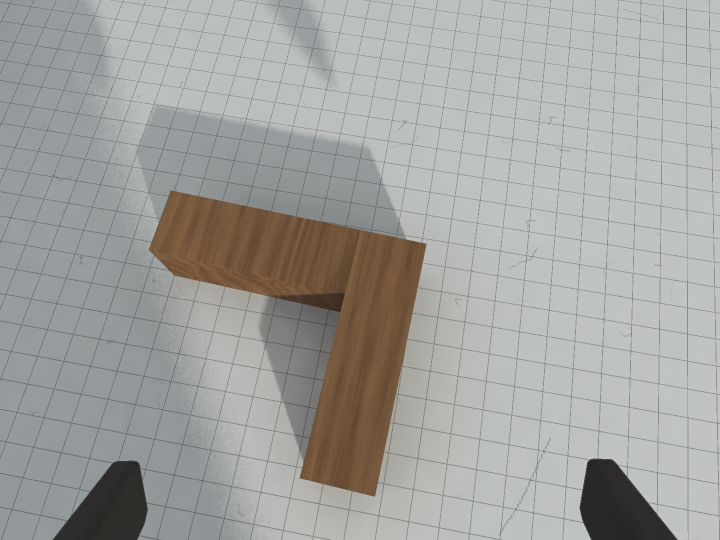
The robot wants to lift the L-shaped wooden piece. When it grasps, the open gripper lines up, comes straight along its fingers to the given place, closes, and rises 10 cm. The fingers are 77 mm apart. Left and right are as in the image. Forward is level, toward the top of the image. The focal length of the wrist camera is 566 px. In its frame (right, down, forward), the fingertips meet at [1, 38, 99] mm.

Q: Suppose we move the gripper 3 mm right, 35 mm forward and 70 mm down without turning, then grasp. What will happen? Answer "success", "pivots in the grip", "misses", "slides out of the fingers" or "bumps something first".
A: success

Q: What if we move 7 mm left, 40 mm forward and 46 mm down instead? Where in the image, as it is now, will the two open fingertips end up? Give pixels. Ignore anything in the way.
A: [198, 324] and [478, 323]

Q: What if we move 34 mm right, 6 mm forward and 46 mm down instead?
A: [344, 455] and [646, 454]
